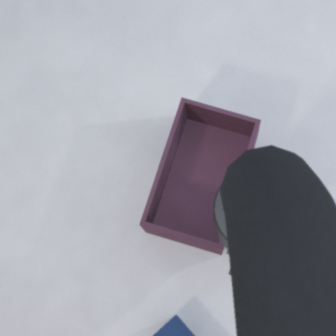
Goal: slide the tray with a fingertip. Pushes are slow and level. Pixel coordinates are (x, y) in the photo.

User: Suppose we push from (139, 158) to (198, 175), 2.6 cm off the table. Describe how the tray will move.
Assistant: It slides along with almost no turn.
